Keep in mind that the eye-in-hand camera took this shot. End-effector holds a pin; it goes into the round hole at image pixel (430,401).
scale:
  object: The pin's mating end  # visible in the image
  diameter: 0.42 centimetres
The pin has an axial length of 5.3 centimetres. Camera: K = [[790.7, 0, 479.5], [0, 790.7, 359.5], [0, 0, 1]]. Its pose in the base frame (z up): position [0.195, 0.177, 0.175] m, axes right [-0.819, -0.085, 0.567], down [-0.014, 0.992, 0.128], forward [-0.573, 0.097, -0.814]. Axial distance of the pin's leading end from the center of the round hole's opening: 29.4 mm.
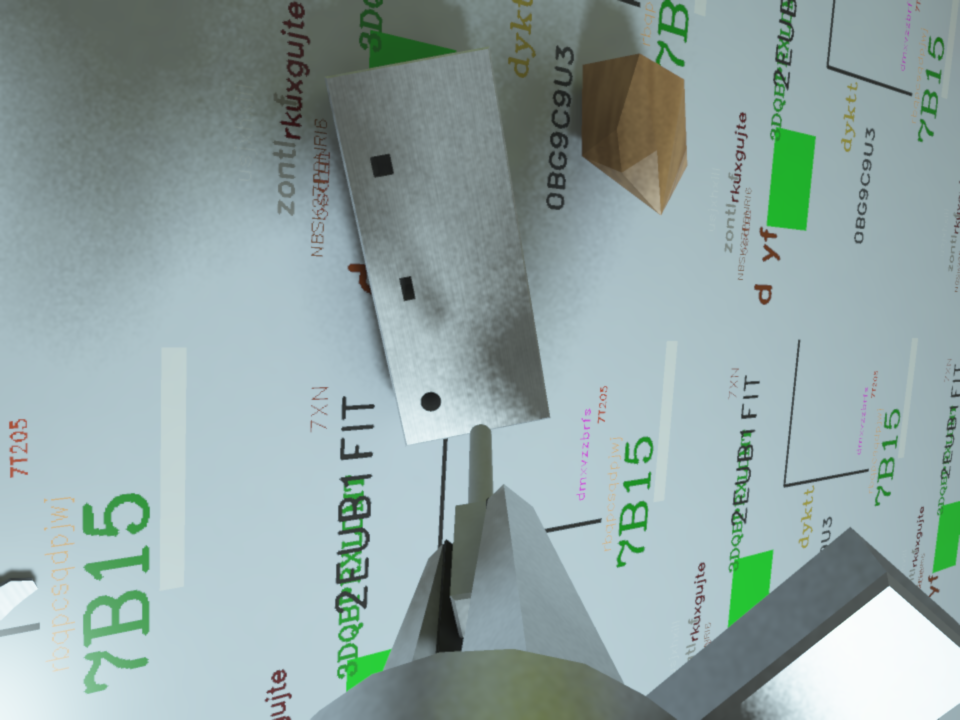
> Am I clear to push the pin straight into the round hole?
No. Swing the pin's rear end 5° right and 5° to the near side, pivoting on its tip. Shift the pin 9.4 mm left and 2.2 mm to the far side. Then push it straight in.
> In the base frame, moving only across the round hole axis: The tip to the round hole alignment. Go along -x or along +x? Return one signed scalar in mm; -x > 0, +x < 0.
-7.3
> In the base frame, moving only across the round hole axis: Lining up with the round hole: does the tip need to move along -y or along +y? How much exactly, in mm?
+y, 3.9 mm
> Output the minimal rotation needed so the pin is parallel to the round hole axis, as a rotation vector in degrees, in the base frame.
[5, -3, -2]
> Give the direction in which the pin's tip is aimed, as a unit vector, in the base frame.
[-0.53, -0.25, -0.81]
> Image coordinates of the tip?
(480, 434)
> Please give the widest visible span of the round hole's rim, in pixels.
21 px
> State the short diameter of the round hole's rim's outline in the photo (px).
20 px
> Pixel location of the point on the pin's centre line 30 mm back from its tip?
(480, 519)
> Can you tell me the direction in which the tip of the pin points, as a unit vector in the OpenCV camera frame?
[0.00, -0.35, 0.94]
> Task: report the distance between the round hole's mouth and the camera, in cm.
17.9 cm
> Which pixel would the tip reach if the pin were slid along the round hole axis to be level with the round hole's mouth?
(471, 387)
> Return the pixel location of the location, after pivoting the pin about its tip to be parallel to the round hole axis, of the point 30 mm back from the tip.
(494, 503)
